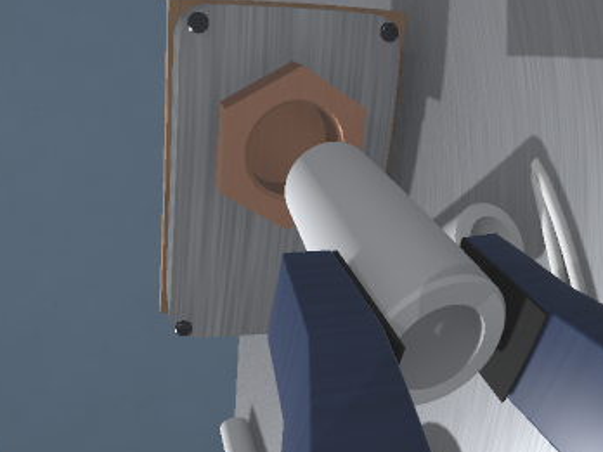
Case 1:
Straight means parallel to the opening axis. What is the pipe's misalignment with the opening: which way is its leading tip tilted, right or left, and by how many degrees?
Right, 7 degrees

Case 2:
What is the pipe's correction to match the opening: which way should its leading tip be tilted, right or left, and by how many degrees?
Left, 7 degrees
